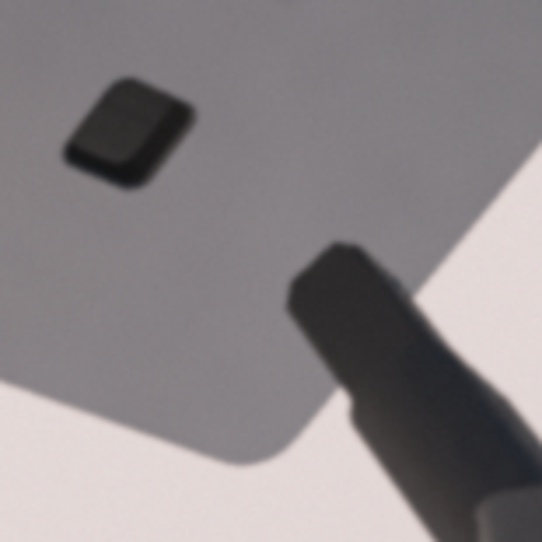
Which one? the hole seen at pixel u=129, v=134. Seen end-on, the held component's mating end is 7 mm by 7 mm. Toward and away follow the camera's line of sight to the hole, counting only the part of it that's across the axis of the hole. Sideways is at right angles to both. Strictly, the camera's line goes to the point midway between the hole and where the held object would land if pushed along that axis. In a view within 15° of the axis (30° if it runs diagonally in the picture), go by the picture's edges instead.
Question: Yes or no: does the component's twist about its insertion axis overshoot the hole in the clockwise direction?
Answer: Yes
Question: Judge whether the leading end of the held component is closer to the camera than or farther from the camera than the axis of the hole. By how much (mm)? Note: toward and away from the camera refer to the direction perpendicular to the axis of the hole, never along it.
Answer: 7 mm farther
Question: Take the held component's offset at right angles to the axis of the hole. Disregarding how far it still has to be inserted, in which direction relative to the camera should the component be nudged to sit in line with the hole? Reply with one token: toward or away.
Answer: toward
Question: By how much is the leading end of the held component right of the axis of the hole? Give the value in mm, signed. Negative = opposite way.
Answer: 7
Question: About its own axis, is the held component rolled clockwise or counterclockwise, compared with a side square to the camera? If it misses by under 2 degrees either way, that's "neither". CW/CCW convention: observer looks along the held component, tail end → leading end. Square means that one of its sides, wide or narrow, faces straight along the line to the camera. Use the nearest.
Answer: counterclockwise
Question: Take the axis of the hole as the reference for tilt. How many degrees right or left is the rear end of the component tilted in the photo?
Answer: 3° right.
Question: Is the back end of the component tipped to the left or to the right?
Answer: right
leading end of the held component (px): (328, 277)
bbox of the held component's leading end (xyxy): [285, 238, 371, 315]
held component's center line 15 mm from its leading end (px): (436, 419)
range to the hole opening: 17.2 cm
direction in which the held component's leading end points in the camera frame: [-0.34, -0.46, 0.82]
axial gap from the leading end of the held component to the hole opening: 16 mm
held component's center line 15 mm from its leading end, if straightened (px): (423, 422)
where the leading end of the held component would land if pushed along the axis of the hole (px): (243, 146)
